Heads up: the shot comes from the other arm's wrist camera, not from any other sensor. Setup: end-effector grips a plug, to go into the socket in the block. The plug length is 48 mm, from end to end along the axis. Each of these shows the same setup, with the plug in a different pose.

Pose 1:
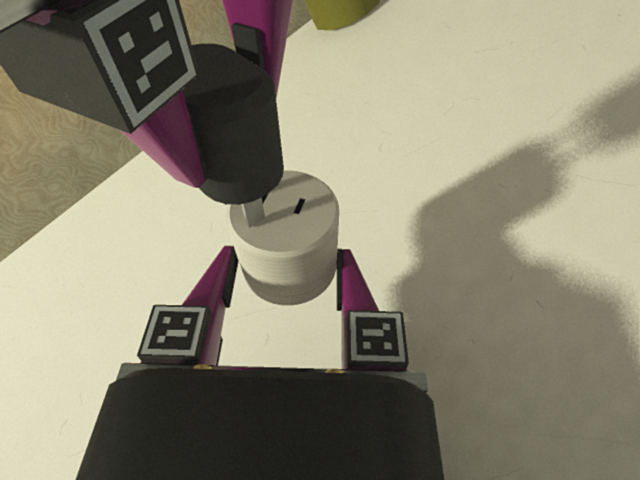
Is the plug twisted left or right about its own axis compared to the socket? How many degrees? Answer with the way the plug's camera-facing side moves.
30 deg left
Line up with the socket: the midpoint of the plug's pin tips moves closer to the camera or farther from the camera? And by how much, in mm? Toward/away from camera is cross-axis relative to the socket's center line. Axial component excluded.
1 mm farther
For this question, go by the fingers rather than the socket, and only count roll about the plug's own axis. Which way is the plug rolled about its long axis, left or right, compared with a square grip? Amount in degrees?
20 deg left
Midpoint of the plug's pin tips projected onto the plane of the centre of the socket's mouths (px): (244, 211)

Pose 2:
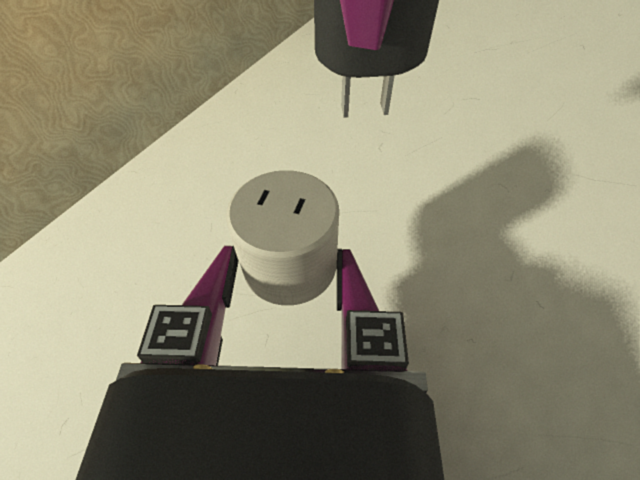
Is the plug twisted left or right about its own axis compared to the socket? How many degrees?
23 deg right
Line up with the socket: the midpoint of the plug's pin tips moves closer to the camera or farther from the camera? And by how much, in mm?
21 mm closer
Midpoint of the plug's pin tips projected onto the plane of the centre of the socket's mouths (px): (359, 156)

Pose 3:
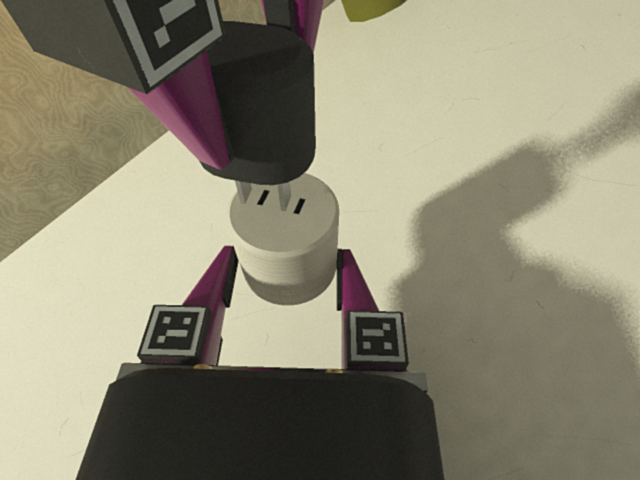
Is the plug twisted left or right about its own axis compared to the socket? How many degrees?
4 deg right
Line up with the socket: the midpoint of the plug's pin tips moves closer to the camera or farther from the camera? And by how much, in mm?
5 mm farther
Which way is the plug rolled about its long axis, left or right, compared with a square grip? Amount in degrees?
17 deg right
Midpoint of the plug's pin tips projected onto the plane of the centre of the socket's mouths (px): (269, 215)

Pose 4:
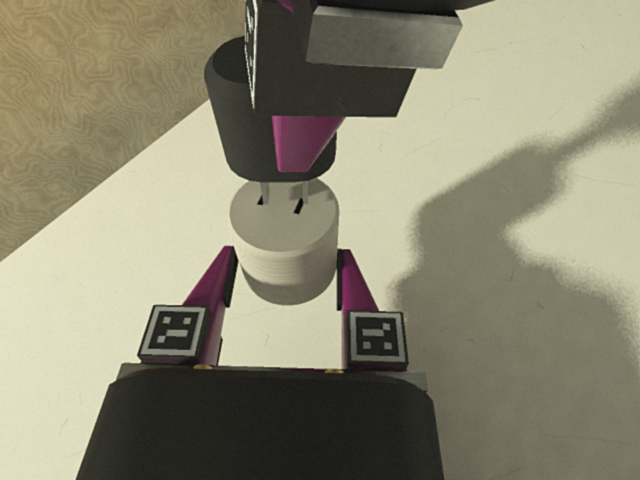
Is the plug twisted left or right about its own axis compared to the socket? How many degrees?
18 deg right
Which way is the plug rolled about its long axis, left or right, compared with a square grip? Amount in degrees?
10 deg left
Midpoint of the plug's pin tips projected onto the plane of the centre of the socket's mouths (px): (286, 201)

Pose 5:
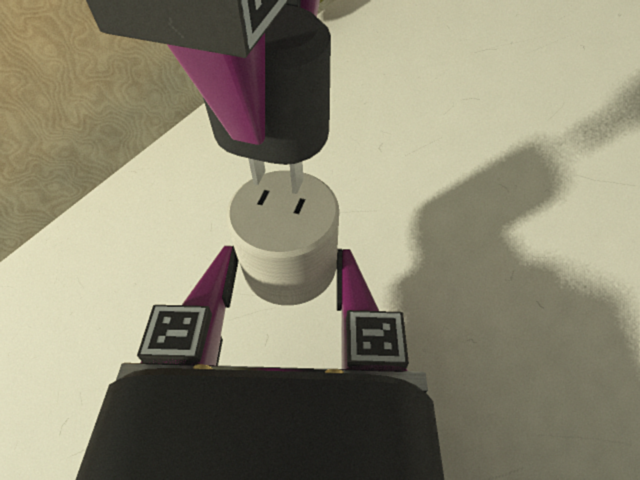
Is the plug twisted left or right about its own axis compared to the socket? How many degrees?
0 deg
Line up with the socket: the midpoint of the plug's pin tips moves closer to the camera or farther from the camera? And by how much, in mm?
0 mm
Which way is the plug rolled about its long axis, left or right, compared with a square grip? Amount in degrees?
0 deg
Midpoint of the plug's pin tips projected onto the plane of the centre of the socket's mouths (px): (281, 201)
